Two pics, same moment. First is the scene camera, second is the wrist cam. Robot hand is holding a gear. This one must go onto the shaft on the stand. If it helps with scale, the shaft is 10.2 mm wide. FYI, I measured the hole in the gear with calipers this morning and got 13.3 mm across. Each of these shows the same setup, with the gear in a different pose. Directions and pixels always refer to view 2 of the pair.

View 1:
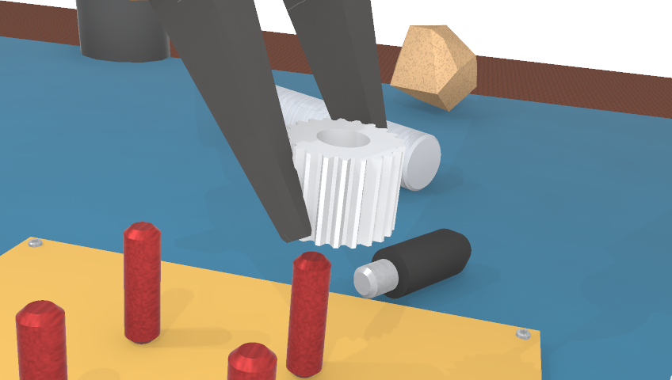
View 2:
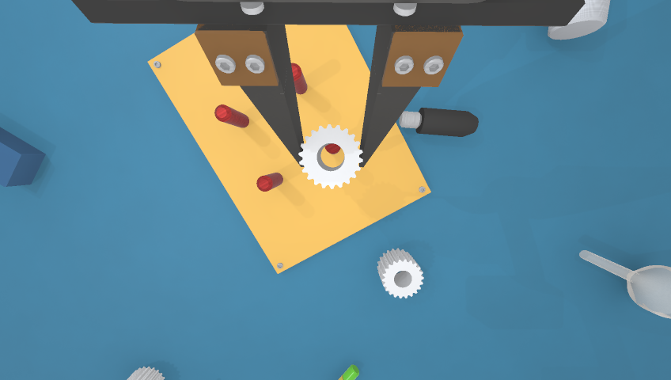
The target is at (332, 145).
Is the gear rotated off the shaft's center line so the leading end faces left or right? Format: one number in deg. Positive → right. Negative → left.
2
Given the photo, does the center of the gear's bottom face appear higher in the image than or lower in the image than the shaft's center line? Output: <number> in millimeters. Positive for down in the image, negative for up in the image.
6.4
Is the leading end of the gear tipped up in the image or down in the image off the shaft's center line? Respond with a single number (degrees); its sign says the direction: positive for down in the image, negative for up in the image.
-3

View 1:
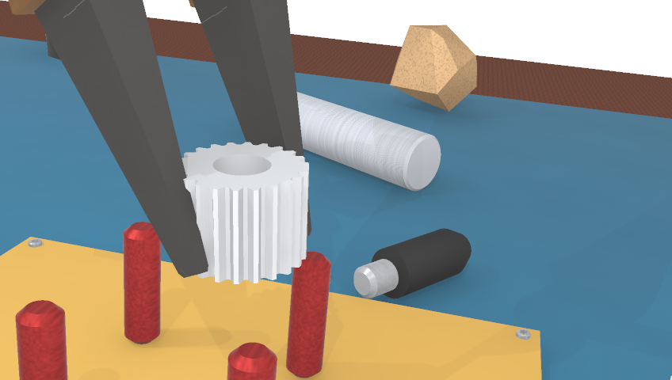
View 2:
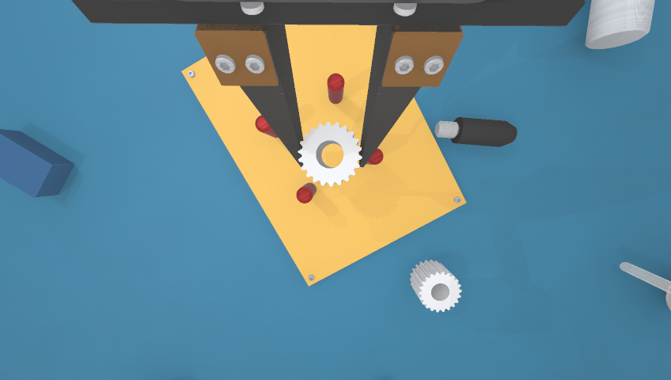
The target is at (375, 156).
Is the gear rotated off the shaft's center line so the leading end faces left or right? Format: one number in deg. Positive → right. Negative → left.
4
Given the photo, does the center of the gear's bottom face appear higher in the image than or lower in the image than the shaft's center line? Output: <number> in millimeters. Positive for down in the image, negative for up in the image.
-0.1
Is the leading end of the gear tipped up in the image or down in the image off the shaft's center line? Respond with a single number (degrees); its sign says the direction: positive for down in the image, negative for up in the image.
0

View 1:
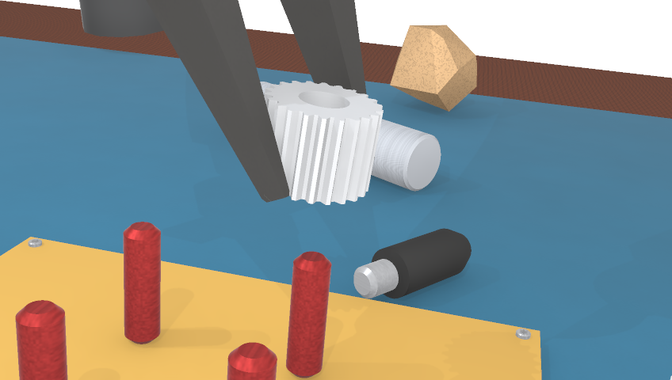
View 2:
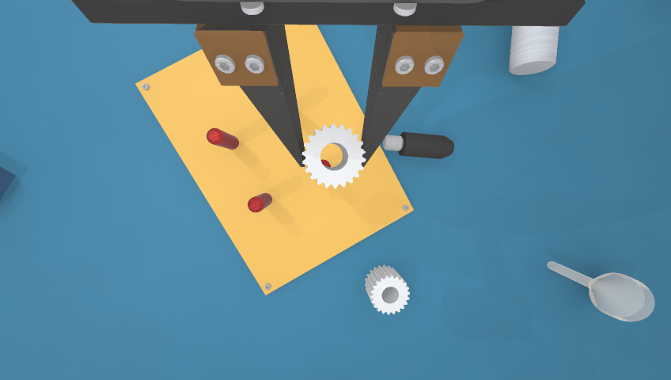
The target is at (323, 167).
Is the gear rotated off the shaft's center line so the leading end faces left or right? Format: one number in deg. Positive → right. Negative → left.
0
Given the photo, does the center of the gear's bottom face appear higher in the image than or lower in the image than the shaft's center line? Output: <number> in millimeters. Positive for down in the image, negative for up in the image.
-6.2
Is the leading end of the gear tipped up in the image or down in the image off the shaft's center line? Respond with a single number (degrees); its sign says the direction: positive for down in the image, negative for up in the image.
-6
